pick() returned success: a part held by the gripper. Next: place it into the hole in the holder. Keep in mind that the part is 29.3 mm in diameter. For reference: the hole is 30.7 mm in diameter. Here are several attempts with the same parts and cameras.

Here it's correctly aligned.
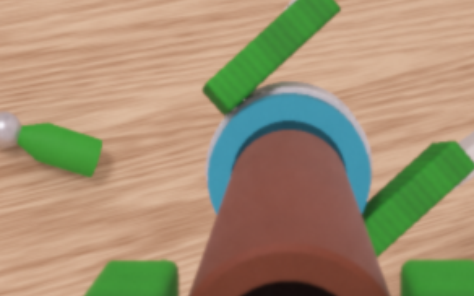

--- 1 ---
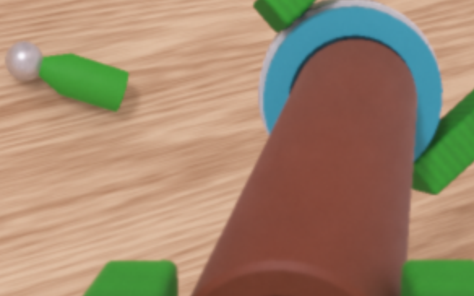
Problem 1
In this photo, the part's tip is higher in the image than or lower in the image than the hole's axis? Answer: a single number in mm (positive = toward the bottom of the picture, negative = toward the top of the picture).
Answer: -0.1
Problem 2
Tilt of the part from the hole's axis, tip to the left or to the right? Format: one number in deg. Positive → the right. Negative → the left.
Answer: +7
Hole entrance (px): (352, 100)
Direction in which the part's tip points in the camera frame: [0.22, -0.41, 0.89]

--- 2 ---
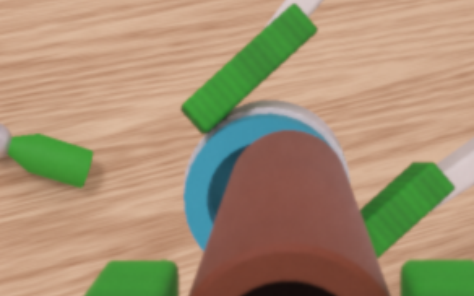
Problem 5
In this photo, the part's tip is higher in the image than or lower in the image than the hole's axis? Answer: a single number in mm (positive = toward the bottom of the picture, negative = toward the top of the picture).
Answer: -5.4
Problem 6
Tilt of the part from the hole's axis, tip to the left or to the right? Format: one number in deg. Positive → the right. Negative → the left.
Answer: -1
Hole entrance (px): (264, 200)
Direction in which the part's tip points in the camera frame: [0.10, -0.25, 0.96]

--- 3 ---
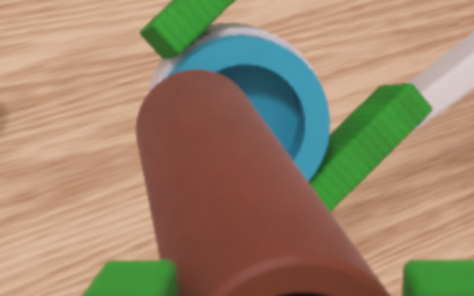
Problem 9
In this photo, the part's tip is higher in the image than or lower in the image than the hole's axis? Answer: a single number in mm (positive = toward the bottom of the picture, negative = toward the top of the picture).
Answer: +0.1
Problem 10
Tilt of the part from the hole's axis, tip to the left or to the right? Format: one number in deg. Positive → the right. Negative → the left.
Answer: -2
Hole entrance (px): (244, 127)
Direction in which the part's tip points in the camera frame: [-0.08, -0.36, 0.93]

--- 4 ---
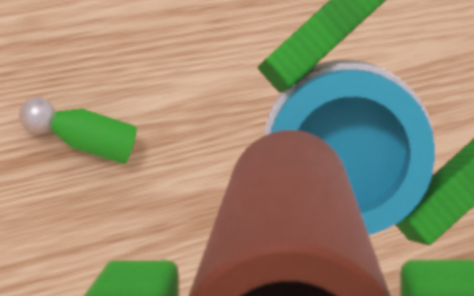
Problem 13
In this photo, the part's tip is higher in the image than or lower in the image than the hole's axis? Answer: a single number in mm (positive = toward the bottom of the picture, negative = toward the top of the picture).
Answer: +6.5
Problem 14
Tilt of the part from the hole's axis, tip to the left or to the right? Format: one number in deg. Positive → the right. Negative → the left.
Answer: 0
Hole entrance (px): (350, 156)
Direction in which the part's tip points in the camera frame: [0.10, -0.25, 0.96]

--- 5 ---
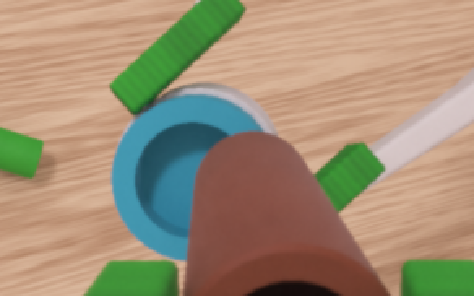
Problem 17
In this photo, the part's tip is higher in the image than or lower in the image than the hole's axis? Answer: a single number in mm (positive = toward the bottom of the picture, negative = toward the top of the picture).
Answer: +0.3
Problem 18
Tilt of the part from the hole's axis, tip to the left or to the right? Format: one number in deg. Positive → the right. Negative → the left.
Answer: -4
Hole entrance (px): (192, 181)
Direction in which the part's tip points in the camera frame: [0.03, -0.24, 0.97]

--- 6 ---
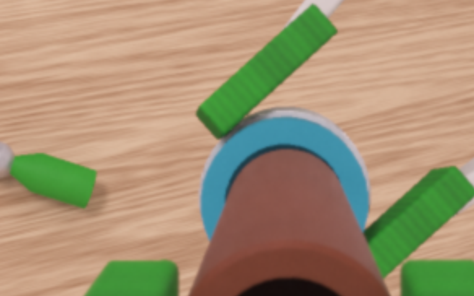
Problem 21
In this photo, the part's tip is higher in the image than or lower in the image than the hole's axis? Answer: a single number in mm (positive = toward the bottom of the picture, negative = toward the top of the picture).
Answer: +0.1
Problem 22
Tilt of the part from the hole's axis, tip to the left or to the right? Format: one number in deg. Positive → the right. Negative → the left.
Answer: 0
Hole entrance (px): (283, 204)
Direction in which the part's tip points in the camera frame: [0.10, -0.21, 0.97]

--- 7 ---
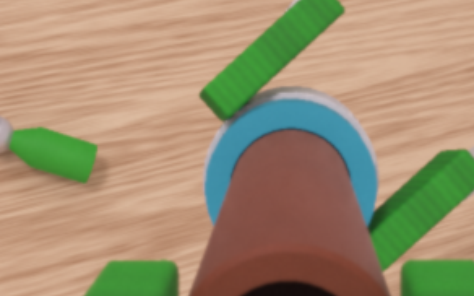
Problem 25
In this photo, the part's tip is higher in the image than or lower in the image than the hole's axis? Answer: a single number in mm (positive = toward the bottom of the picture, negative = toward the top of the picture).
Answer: -0.3
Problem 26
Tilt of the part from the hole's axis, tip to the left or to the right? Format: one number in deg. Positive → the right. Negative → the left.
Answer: 0
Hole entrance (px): (290, 189)
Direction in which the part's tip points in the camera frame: [0.11, -0.25, 0.96]
